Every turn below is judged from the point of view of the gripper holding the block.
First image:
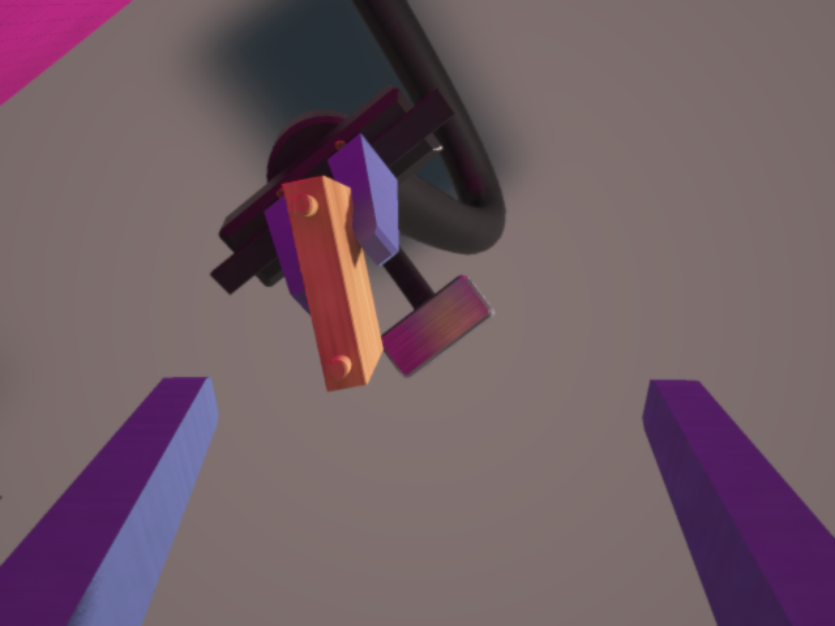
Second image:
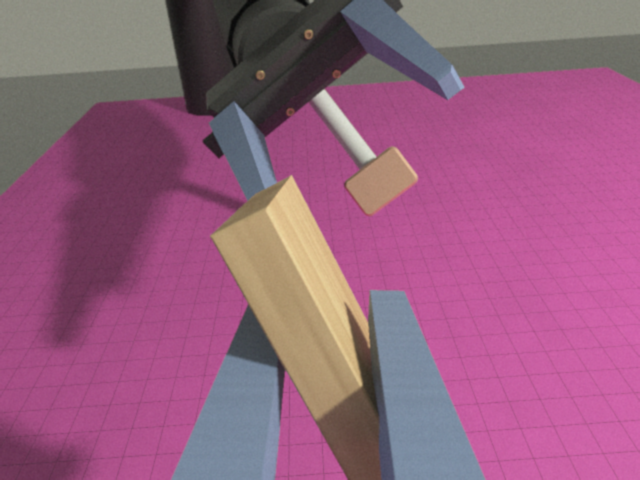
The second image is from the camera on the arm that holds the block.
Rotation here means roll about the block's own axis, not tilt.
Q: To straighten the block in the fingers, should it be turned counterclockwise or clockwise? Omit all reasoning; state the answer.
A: clockwise
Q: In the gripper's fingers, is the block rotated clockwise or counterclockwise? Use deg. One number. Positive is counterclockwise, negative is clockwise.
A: 27
